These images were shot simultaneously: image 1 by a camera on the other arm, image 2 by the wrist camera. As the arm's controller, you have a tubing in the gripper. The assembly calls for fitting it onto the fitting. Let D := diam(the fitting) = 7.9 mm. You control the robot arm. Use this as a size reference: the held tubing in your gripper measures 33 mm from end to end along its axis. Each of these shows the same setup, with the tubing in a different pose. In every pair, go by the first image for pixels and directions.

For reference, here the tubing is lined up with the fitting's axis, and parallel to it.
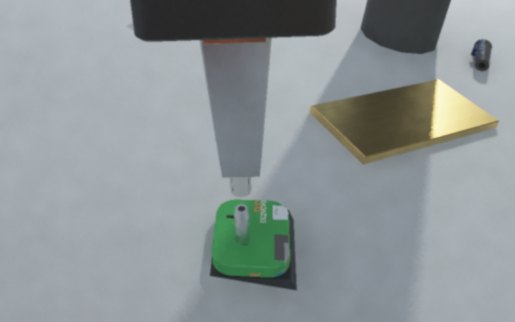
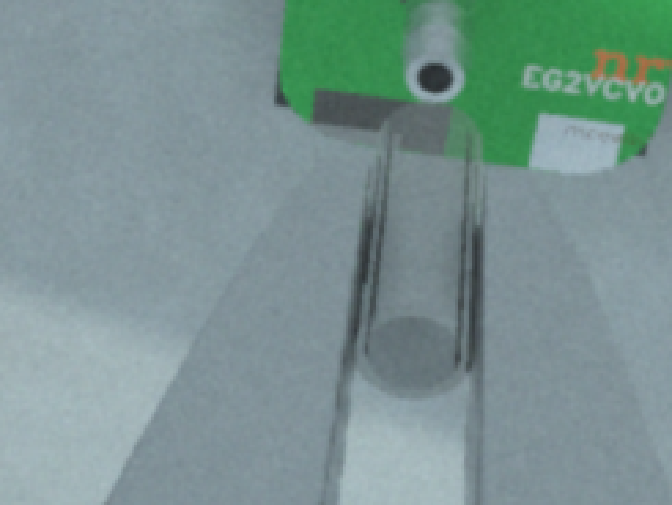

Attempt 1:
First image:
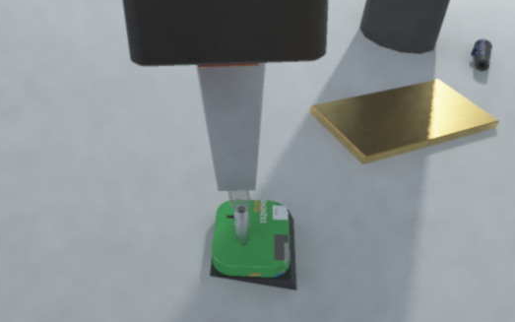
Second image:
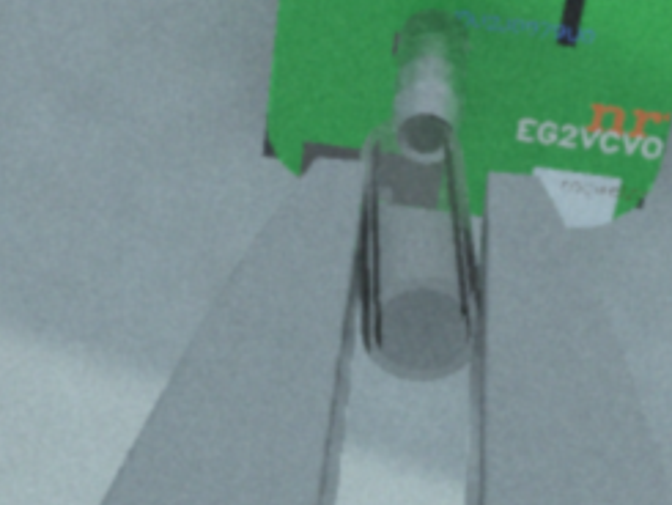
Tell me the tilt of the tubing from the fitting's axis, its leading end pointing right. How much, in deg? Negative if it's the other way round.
8
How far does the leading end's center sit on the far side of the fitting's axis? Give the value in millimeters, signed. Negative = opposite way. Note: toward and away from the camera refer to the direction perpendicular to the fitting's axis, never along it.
-1.3
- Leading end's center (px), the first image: (241,204)

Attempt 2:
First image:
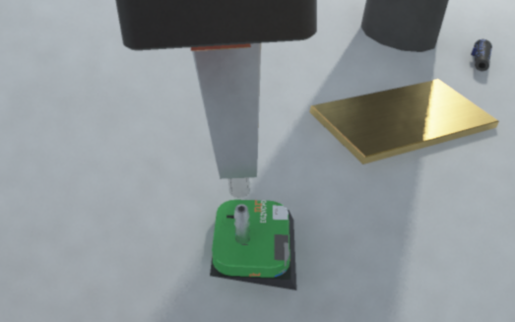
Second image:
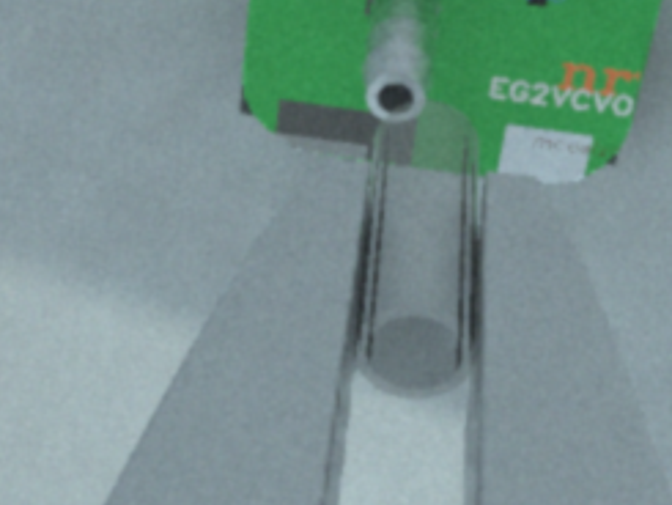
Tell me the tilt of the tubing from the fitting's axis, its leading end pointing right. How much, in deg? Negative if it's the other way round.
2
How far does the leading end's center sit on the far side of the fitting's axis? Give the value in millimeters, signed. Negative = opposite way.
3.6
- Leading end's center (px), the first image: (239,190)

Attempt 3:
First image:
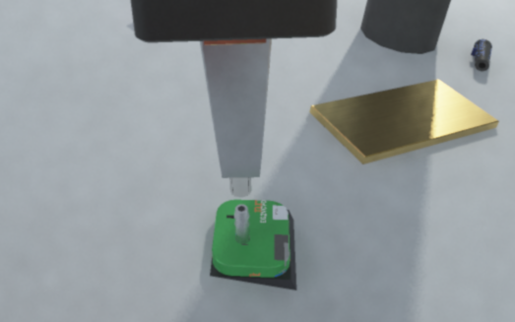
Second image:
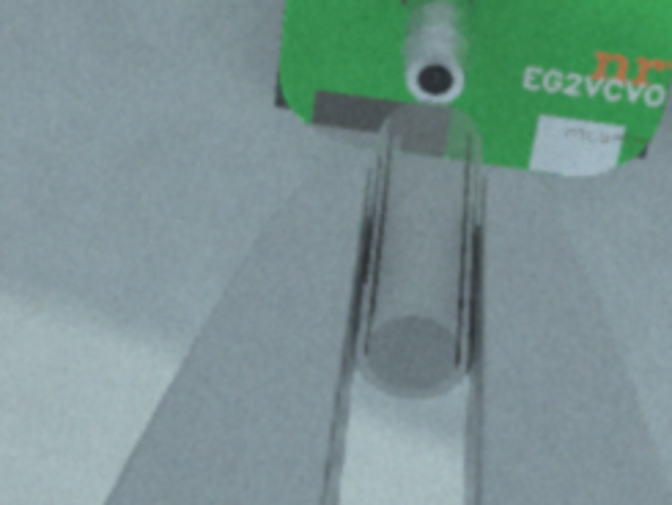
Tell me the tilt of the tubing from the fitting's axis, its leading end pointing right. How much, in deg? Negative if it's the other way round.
0
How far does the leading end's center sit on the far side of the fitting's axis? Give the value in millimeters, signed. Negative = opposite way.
-0.1
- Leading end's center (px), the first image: (240,190)
